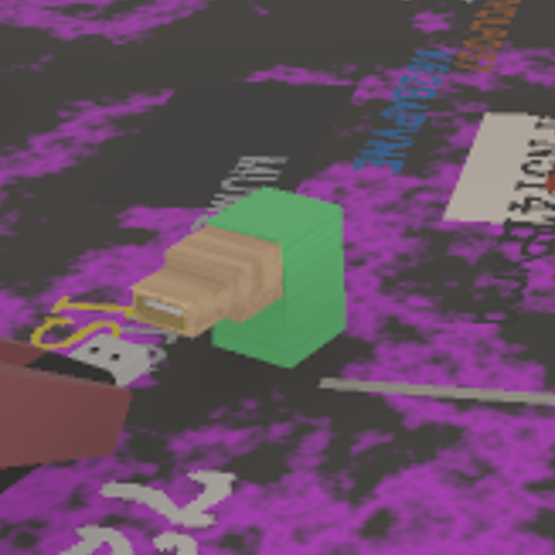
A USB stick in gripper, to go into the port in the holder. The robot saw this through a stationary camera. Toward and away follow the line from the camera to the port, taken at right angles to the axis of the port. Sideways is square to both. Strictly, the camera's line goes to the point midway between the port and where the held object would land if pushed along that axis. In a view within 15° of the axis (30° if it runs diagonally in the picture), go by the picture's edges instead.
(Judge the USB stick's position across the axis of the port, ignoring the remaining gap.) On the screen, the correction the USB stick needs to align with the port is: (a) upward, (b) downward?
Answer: (a) upward
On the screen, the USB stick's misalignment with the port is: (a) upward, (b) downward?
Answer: (b) downward
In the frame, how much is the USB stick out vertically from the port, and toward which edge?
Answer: 2.5 mm, toward the bottom edge
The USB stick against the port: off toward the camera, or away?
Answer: away
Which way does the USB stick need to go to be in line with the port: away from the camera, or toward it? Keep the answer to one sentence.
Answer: It needs to go toward the camera.
